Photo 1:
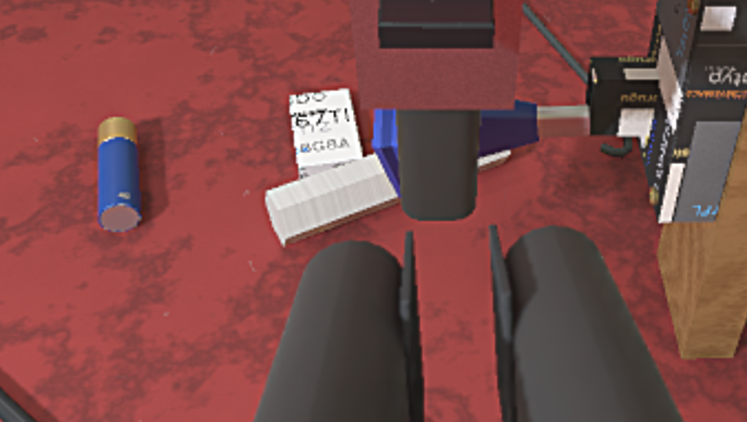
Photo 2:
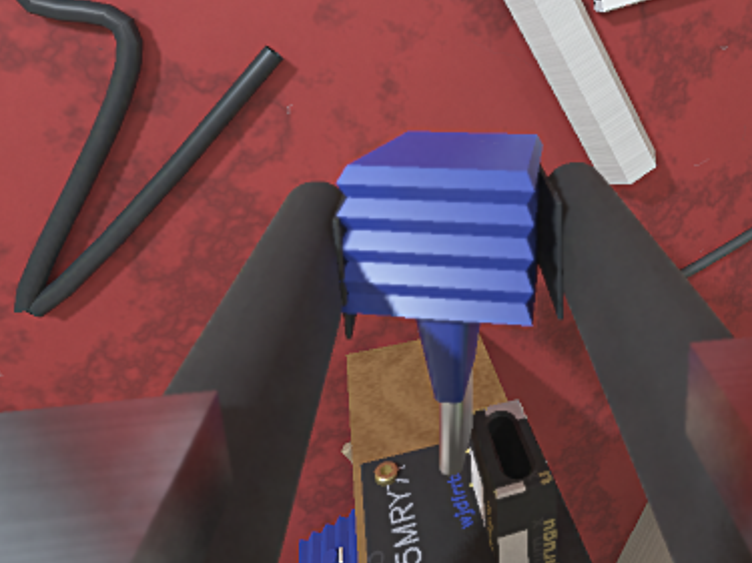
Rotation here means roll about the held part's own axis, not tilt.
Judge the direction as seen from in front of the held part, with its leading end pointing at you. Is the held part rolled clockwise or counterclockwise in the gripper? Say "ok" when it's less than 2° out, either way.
counterclockwise
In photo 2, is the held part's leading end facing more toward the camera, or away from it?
away
